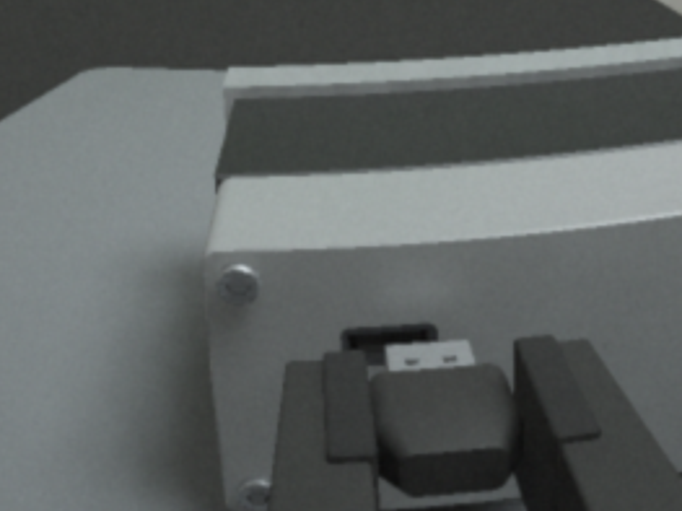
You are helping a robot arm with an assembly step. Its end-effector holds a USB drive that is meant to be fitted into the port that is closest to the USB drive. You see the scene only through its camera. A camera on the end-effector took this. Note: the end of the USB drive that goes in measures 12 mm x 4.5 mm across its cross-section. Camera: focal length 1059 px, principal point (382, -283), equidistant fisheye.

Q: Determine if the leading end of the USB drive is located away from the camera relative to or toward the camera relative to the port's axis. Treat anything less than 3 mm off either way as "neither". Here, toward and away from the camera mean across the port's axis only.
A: neither

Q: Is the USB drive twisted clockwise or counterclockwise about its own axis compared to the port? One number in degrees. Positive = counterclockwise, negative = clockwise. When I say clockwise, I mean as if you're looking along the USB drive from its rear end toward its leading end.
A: 0

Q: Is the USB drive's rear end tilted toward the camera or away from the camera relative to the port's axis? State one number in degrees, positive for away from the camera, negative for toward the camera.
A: 0

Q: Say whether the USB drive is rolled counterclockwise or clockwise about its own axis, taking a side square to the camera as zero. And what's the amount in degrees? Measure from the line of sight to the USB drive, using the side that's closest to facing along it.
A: clockwise, 10°

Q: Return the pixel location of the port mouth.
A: (389, 345)

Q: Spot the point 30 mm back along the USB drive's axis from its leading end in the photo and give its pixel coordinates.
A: (453, 467)

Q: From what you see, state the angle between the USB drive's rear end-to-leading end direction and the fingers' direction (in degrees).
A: 0°

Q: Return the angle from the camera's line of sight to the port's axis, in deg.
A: 29°

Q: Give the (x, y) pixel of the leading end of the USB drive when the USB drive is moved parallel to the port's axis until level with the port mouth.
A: (422, 335)

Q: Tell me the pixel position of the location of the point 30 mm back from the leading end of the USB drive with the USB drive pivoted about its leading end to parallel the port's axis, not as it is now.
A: (453, 467)
